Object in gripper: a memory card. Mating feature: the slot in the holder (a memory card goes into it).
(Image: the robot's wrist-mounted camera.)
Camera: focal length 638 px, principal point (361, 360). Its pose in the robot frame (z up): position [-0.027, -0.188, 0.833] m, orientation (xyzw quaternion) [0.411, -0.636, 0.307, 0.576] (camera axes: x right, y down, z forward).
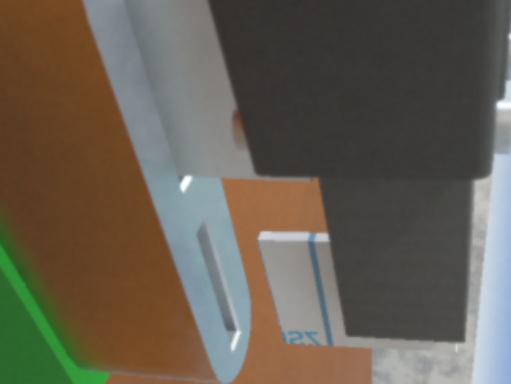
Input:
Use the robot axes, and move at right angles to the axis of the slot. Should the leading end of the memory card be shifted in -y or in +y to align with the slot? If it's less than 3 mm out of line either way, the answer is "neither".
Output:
neither
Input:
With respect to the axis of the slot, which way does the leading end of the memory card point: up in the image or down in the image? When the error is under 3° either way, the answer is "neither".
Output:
neither
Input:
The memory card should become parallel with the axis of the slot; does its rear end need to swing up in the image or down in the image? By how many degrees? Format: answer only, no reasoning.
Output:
Down, 2°
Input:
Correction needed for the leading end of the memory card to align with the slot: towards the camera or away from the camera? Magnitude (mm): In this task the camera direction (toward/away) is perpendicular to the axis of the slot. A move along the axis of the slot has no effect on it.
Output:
Towards, 1.3 mm
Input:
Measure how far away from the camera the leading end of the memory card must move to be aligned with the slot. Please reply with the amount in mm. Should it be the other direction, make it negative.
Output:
-1.3
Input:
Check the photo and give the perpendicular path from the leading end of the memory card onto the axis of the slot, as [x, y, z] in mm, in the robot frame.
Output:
[0.5, 1.2, 0.0]
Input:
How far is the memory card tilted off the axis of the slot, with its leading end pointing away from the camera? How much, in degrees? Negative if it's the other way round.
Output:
1
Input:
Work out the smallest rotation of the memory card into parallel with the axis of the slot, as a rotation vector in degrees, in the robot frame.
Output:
[1, -2, 0]
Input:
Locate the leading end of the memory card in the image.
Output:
(272, 291)
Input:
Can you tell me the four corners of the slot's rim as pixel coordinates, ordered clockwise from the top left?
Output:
(206, 218), (239, 331), (232, 347), (198, 234)
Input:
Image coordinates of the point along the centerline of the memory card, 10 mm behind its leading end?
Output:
(328, 293)
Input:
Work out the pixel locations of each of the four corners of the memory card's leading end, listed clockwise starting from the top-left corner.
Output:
(259, 231), (286, 335), (283, 343), (256, 239)
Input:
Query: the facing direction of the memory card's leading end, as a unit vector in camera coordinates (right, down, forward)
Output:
[-0.98, -0.06, 0.17]
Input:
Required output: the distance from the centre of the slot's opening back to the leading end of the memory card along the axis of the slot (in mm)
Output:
8.9 mm
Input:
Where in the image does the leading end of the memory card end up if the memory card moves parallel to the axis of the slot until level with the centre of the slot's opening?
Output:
(223, 288)
